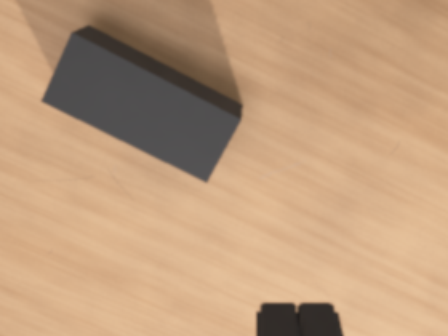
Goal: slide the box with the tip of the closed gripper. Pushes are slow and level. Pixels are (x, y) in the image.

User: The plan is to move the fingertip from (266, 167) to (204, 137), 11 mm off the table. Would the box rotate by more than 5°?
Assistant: No
